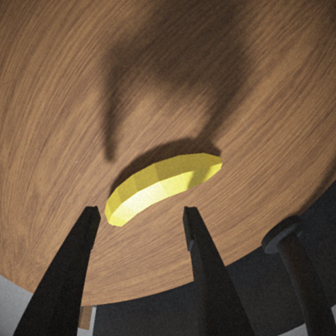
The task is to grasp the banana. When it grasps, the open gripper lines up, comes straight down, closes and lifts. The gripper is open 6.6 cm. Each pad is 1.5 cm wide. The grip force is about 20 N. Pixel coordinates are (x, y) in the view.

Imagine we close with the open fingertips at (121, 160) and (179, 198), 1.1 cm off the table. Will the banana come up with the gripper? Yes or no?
Yes
